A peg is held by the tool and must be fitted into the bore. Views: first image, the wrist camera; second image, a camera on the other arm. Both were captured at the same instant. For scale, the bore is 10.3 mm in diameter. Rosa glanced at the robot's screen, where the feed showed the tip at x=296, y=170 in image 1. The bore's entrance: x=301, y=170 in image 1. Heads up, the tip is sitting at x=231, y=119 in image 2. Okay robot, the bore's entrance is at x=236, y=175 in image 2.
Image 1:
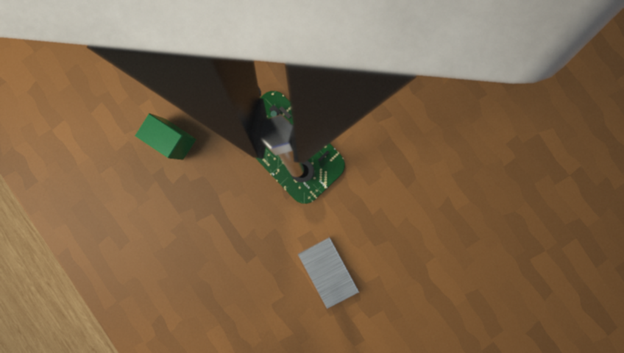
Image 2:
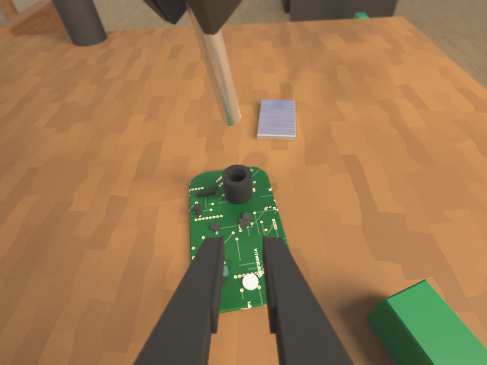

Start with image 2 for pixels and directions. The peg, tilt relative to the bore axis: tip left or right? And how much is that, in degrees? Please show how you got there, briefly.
Tip at x=231, y=119
30 mm back along its center line: x=216, y=62
If it were straight, that would be at x=225, y=52
The difference has a component of 9.8 px left
At about 2.7 px/mm, that's 9.8 / 2.7 = 3.6 mm
Its back end leans asin(3.6 / 30) = 7° that way, so its tip points right
Final answer: Right, 7°
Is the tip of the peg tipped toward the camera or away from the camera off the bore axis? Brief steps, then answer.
If it were straight, the peg would be seen about 55° from end-on
It's seen about 45° from end-on
Its back end leans 55 - 45 = 10° toward the camera, so its tip points away from the camera
Final answer: Away
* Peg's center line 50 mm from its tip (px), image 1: x=282, y=143
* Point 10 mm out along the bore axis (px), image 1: x=300, y=170
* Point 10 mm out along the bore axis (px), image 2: x=235, y=162
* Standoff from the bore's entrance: 36.9 mm
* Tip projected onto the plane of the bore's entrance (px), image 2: x=236, y=174
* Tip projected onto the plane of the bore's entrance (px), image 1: x=301, y=170
